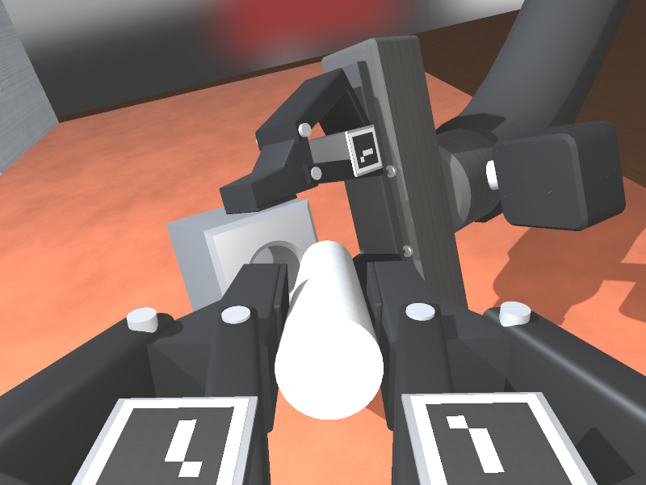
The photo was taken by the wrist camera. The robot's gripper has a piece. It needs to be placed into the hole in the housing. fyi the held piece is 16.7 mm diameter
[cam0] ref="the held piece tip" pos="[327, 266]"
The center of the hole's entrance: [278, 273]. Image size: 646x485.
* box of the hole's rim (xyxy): [252, 245, 302, 300]
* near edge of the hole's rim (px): [253, 266]
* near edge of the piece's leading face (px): [302, 257]
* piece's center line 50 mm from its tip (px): [328, 310]
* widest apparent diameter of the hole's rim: 55 px
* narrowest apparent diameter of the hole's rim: 50 px
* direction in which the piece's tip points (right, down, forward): [0.01, -0.14, 0.99]
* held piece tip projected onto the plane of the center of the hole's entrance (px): [319, 264]
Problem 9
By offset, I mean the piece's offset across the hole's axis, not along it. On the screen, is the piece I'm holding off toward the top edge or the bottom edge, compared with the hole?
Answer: top
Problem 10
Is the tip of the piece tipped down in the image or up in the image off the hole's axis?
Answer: up
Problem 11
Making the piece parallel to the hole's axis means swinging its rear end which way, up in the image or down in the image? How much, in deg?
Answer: up, 12°
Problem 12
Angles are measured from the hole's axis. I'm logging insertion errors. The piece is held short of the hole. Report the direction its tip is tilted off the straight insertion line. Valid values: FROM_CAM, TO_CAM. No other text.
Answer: FROM_CAM
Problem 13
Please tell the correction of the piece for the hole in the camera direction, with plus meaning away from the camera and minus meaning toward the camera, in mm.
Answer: -13 mm
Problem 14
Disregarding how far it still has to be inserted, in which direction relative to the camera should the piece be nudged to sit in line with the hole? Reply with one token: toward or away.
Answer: toward
